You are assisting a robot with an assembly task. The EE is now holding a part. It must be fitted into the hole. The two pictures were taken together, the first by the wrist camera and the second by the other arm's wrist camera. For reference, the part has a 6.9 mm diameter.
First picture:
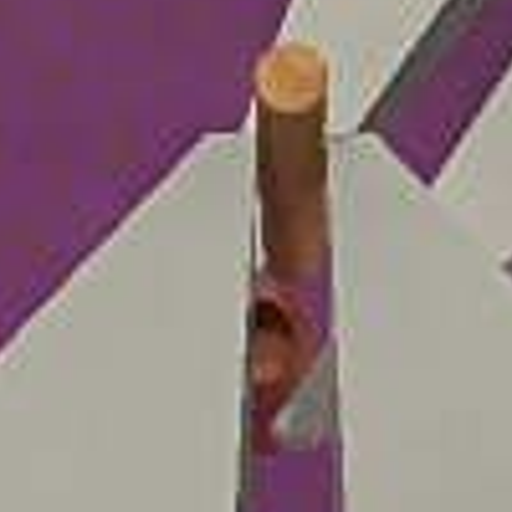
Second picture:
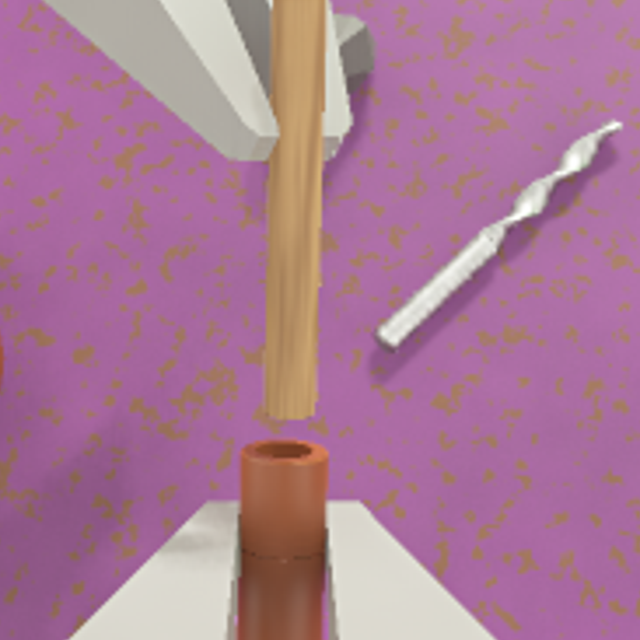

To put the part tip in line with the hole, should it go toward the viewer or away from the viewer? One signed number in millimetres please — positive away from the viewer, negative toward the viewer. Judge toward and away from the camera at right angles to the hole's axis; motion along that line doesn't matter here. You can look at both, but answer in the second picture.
+8.1

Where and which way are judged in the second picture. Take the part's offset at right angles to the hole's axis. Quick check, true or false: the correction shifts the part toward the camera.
False

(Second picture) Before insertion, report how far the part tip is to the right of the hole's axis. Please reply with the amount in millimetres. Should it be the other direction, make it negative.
+0.5

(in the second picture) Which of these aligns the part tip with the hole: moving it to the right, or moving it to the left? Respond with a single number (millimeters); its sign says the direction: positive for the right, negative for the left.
-0.5

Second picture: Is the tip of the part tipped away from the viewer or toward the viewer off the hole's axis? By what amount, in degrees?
0°

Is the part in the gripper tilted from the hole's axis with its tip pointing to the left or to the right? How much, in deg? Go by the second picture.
0°
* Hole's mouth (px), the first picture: [258, 331]
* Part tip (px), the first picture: [291, 257]
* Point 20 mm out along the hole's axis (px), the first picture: [254, 283]
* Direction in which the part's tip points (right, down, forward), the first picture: [0.00, 0.44, 0.90]
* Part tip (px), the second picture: [289, 414]
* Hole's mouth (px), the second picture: [284, 450]
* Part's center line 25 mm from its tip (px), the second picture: [294, 227]
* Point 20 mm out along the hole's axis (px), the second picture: [288, 310]
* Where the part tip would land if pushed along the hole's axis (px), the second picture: [288, 466]
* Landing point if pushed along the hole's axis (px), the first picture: [292, 275]

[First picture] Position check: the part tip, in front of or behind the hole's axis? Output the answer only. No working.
Behind

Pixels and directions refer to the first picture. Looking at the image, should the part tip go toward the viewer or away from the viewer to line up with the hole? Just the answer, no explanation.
Toward
